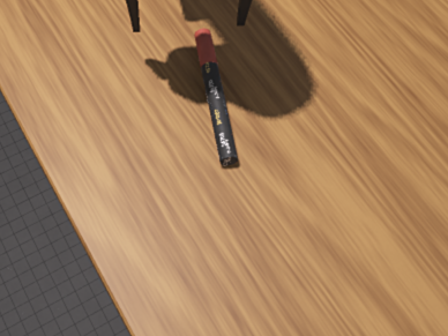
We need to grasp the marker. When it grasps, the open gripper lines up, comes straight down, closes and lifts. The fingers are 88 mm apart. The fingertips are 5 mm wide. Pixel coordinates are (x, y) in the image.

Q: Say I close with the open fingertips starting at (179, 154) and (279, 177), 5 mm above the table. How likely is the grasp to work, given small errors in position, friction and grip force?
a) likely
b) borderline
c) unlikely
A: c
